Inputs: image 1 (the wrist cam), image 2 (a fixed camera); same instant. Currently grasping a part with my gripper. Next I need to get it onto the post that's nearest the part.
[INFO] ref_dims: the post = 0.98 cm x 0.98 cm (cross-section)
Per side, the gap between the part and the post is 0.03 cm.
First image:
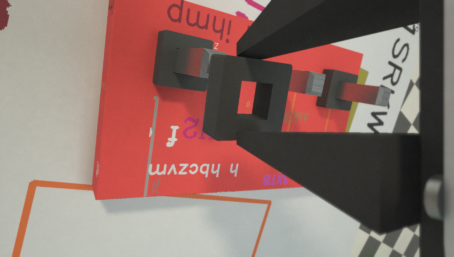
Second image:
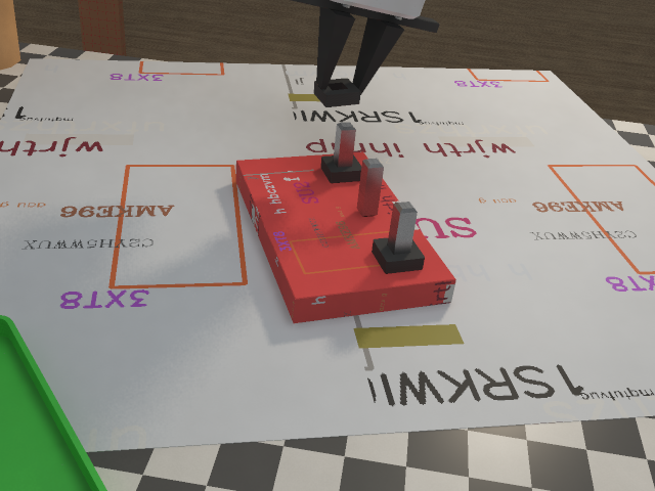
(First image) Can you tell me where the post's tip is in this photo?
(216, 65)
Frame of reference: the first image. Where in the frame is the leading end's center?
(239, 96)
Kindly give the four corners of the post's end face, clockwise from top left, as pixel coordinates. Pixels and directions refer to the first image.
(209, 54), (225, 57), (223, 76), (206, 73)
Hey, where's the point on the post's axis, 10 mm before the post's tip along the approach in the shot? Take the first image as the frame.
(230, 66)
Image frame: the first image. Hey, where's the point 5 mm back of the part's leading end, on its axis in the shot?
(248, 99)
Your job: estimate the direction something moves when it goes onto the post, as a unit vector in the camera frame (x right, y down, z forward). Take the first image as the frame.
[-0.49, -0.22, 0.84]
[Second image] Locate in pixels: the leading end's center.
(336, 98)
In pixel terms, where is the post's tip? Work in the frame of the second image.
(346, 124)
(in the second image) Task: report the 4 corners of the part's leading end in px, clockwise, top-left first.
(313, 93), (346, 90), (360, 104), (325, 108)
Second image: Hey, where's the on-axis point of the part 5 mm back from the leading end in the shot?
(336, 91)
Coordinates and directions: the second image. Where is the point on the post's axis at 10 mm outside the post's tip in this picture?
(348, 109)
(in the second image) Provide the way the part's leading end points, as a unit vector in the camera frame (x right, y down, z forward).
[-0.05, 0.83, 0.56]
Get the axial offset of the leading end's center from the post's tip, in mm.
17.7 mm
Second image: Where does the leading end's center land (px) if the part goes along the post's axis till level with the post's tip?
(334, 125)
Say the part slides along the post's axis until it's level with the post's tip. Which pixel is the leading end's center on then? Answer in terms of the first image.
(213, 89)
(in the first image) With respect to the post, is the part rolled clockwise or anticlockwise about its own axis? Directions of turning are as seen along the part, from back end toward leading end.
anticlockwise
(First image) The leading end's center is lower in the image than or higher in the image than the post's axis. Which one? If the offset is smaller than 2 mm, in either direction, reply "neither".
lower
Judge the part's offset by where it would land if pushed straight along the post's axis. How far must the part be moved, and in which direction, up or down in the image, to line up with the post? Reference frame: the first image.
8.4 mm up
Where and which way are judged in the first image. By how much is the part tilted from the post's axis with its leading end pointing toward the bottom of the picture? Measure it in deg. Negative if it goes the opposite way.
-2.0
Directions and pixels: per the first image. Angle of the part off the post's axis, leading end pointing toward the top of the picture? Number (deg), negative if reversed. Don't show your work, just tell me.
2.0
